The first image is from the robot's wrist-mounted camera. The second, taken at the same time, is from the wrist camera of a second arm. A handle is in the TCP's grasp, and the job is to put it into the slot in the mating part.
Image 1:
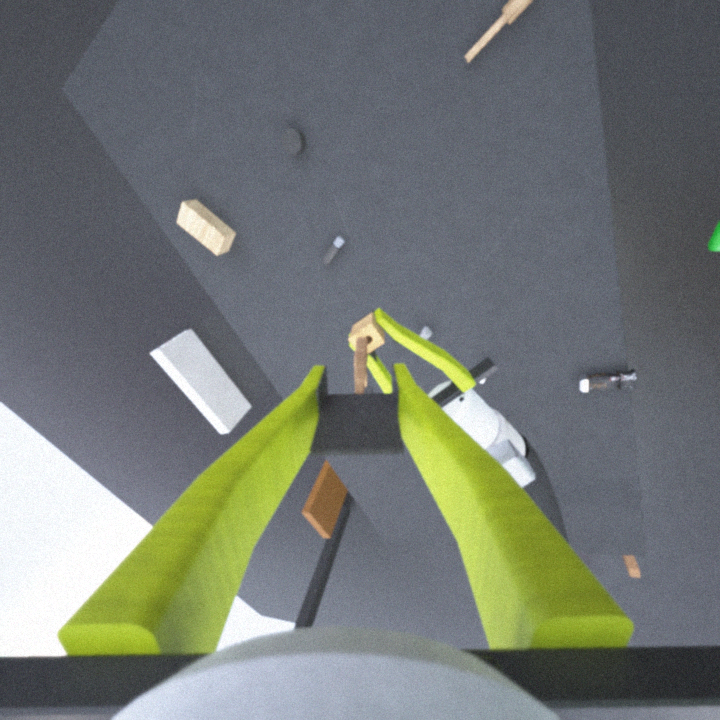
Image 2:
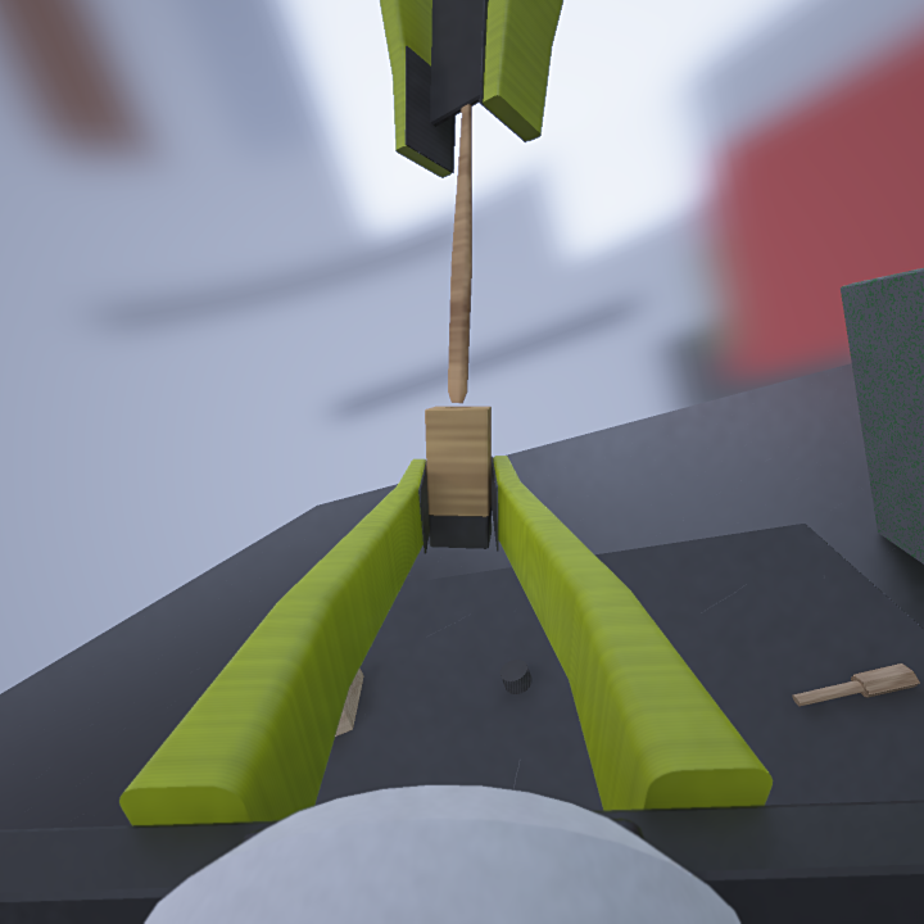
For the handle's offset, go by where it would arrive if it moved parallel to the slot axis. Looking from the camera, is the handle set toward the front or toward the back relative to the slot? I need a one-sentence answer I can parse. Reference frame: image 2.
It is set toward the back.

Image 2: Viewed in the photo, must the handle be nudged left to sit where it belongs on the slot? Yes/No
No

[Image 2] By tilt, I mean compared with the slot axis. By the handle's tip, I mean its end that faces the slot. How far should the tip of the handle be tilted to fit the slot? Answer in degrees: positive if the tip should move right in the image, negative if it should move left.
+3°
